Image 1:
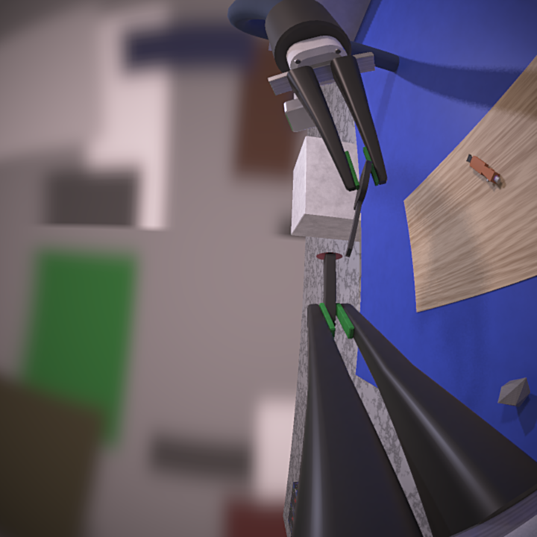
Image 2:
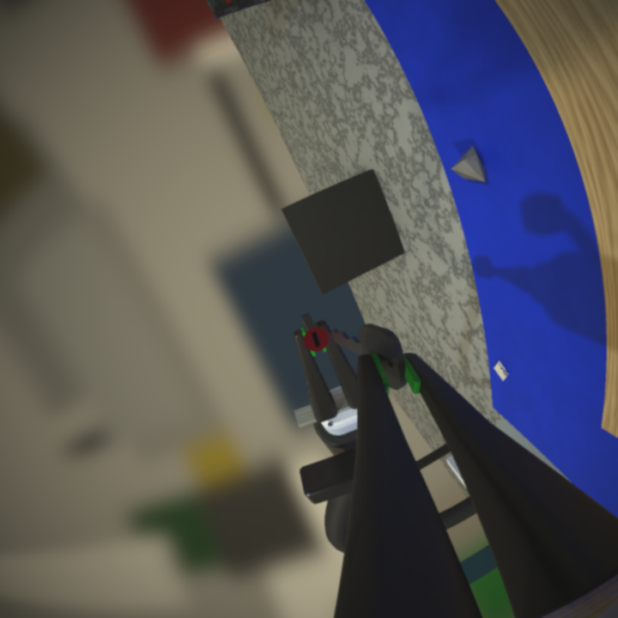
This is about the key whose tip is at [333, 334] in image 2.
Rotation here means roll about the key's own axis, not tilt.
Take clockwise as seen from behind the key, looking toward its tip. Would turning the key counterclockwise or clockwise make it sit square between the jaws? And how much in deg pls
Clockwise, 16°

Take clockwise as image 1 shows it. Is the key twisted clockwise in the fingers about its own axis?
Yes

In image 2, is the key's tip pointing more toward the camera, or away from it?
Away

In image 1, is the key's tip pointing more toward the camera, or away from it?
Toward

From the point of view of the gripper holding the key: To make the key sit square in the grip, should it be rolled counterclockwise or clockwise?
Clockwise
